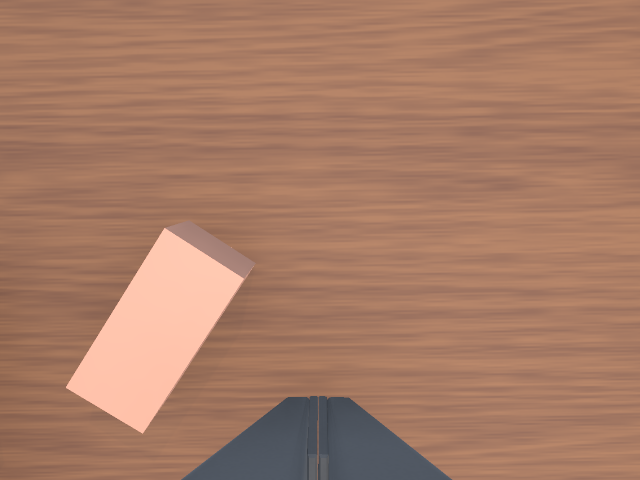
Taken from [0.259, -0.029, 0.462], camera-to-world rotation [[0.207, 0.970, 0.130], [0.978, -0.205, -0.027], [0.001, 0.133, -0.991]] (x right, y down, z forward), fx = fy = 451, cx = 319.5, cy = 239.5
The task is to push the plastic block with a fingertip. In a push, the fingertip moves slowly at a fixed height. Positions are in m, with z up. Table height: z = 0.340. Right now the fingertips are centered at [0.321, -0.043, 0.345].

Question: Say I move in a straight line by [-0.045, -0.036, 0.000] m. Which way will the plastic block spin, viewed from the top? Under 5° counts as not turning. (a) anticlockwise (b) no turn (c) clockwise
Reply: a
